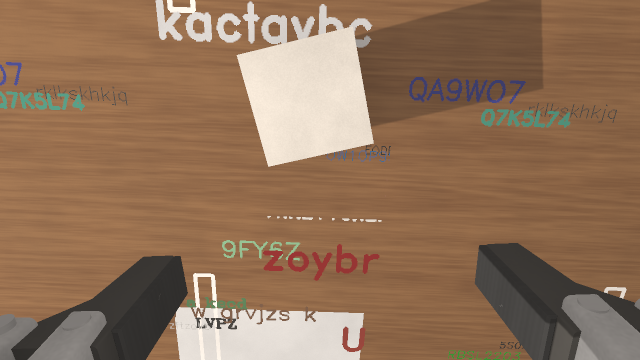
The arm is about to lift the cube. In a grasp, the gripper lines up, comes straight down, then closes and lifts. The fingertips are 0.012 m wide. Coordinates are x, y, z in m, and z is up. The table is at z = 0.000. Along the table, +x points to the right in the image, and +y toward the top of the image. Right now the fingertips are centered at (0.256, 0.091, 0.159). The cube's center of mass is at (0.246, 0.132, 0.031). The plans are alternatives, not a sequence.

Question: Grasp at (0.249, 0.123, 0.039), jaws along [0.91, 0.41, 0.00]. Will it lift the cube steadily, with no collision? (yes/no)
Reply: yes

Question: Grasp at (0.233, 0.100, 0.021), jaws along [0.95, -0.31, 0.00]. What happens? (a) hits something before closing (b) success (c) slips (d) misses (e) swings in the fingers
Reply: c

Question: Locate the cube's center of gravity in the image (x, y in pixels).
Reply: (309, 98)

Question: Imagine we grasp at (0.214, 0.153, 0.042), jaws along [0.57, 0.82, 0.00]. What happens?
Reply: It slips out as the fingers close.

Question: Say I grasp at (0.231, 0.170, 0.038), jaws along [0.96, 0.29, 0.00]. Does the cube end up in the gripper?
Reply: No.

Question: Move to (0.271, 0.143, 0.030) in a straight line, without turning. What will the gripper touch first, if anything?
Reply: The cube
